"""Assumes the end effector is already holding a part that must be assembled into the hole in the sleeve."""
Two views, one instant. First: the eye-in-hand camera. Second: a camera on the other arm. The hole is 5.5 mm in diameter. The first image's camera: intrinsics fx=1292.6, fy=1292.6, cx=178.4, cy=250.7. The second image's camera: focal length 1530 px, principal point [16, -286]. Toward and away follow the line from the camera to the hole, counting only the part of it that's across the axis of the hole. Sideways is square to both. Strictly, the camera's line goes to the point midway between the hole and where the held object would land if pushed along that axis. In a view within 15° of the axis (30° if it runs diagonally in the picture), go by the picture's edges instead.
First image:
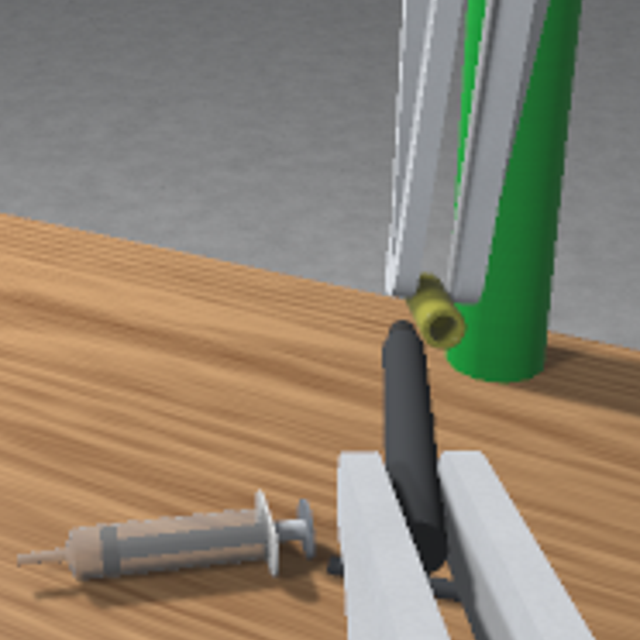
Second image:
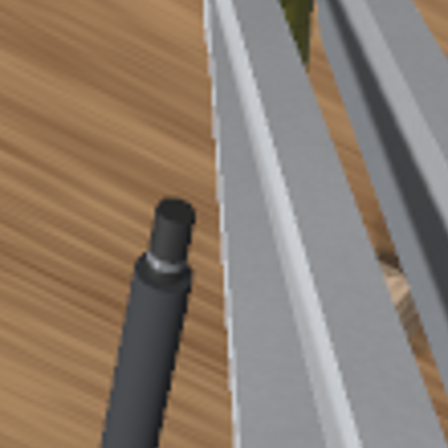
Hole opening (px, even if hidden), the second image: [269, 85]
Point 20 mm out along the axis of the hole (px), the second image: [259, 224]

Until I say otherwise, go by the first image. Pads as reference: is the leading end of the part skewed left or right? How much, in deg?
Right, 8 deg
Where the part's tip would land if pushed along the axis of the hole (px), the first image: [390, 306]

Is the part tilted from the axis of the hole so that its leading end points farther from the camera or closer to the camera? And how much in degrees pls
Farther, 3 deg
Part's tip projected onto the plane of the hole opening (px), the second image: [181, 102]

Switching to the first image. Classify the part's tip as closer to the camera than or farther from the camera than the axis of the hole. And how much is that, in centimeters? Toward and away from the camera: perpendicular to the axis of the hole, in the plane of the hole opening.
Closer, 0.9 cm

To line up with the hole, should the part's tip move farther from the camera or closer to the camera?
Farther
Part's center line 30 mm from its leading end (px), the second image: [137, 402]
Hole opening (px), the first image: [443, 329]

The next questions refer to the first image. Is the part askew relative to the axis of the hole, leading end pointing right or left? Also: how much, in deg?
Right, 6 deg

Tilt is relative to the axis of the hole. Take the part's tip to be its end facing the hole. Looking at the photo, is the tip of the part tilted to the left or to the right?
To the right.
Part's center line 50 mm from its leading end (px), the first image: [410, 447]
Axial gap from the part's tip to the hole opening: 1.5 cm
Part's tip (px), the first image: [402, 332]
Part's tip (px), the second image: [176, 209]
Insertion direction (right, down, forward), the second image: [0.00, -0.93, -0.36]
